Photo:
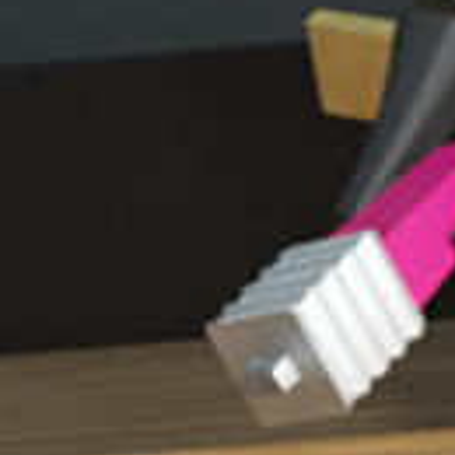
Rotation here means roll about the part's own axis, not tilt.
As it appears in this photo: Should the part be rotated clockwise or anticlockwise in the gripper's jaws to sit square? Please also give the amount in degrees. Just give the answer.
22 degrees clockwise

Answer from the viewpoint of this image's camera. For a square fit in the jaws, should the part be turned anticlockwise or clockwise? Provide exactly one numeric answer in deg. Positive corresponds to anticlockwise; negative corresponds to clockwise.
-22

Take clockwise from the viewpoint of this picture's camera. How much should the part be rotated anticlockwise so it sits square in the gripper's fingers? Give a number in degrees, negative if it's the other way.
-22

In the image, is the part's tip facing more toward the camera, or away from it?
toward
